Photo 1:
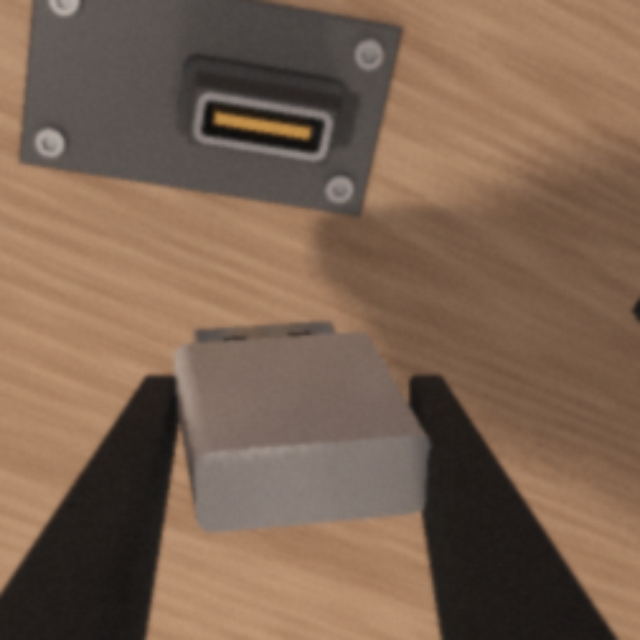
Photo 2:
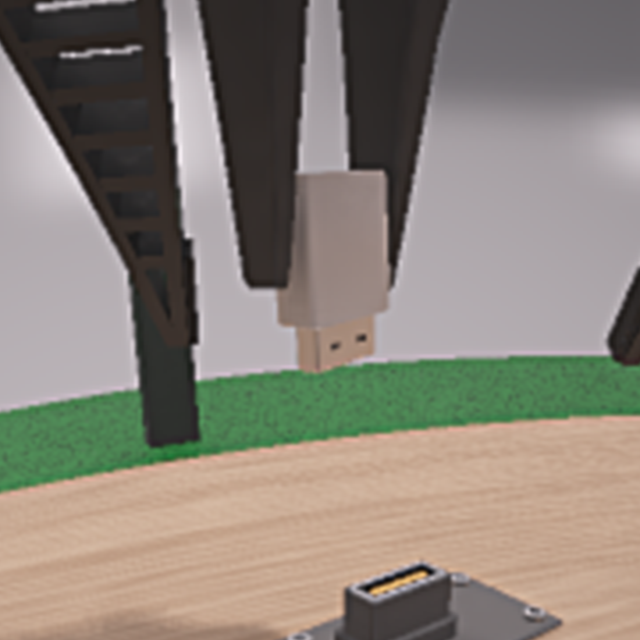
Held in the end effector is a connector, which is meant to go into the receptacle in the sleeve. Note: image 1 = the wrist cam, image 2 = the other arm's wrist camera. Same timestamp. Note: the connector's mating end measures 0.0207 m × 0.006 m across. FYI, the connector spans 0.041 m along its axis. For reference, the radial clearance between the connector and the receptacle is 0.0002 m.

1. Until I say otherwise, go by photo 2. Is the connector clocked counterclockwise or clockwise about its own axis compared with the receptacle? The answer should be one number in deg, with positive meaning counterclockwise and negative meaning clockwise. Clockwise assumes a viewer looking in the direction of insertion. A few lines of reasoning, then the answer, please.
Across its leading end, its midline runs from x=326, y=359 to x=349, y=363
Matched to the receptacle, that would run from x=328, y=358 to x=347, y=363
So it's rolled about 11° counterclockwise
Answer: 11
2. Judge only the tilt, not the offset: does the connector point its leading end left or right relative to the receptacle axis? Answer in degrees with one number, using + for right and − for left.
1
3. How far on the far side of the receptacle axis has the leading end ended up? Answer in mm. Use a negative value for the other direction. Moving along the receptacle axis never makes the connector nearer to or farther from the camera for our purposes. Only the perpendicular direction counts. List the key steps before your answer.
Photo 2: leading end at x=337, y=361, receptacle at x=399, y=579
Photo 1: leading end at x=263, y=343, receptacle at x=263, y=127
Let g be the gap along the axis, d the offset away from photo 2's camera, and s the offset to the right in photo 2
s ≈ -13.6 mm
In photo 2 it looks 47.2 mm out along the axis: 0.91 g + 0.41 d + 0.02 s = 47.2
In photo 1 it looks -6.9 mm across the axis (right is positive): -0.91 d - 0.41 s = -6.9
Solving: g = 46.0 mm, d = 13.7 mm
Answer: 13.7
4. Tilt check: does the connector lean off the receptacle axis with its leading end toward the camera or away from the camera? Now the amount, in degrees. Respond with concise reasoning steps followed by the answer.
If it were straight, the connector would be seen about 81° from end-on
It's seen about 75° from end-on
Its back end leans 81 - 75 = 6° toward the camera, so its leading end points away from the camera
Answer: 6° away
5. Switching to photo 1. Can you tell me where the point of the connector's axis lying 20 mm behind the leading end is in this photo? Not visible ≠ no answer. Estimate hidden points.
x=284, y=403
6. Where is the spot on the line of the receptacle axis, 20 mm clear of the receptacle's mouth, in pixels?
x=271, y=162
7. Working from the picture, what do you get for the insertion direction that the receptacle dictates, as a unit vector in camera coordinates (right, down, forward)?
[-0.09, -0.48, 0.87]
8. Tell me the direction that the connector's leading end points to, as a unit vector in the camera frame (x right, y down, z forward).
[-0.16, -0.43, 0.89]
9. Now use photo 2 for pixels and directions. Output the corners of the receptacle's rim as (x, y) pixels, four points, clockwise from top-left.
x=354, y=587, x=421, y=563, x=442, y=572, x=374, y=597
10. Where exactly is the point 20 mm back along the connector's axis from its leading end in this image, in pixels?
x=333, y=271
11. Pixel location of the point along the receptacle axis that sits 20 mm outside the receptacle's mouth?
x=402, y=493
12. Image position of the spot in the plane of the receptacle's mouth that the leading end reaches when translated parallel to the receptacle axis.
x=340, y=554
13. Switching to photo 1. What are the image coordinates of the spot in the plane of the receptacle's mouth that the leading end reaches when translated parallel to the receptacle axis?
x=247, y=232
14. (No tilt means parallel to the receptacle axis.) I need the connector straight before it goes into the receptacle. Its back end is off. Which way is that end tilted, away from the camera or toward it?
Toward the camera.
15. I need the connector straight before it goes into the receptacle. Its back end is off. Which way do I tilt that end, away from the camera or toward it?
Away from the camera.
